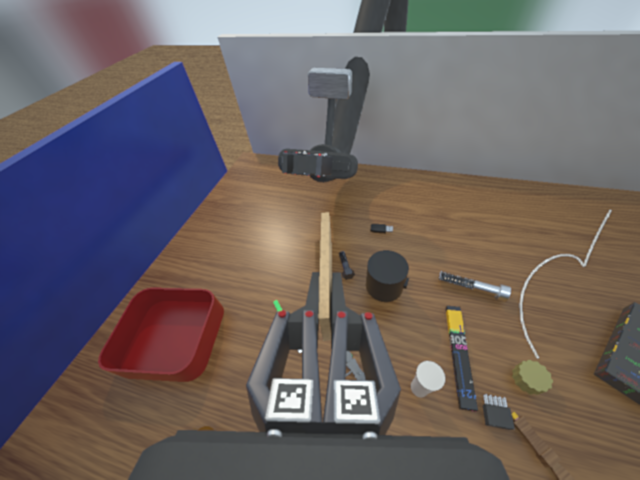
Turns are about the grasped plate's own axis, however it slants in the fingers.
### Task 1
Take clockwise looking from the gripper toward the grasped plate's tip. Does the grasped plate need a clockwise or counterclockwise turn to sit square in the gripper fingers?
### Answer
clockwise

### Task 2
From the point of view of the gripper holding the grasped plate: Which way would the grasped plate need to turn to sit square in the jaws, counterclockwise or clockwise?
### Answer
clockwise

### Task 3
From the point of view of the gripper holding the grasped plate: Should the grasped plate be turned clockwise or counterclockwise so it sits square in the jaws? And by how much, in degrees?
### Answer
clockwise, 5 degrees
